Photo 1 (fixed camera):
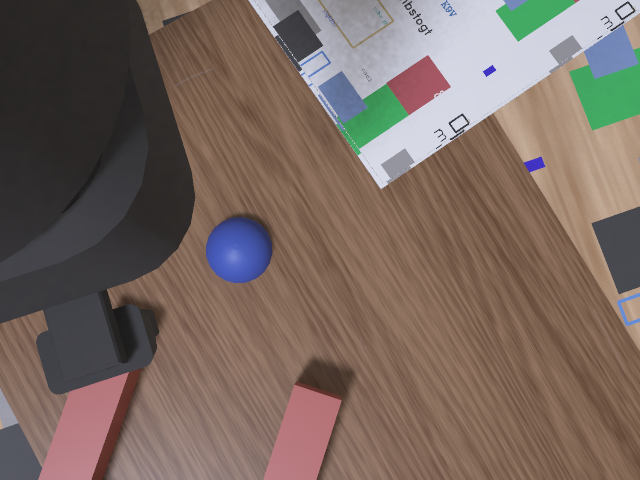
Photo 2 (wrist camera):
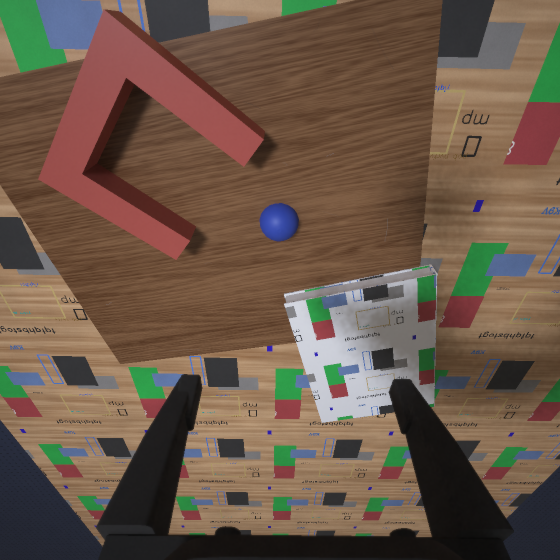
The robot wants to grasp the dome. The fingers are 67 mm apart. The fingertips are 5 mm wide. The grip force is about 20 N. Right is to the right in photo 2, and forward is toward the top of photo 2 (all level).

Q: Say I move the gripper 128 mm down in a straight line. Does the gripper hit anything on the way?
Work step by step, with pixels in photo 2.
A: Path of the gripper's tip: (296, 383) to (288, 222)
Height above the table: 165 mm to 38 mm
Nothing is in the way.
Answer: No.
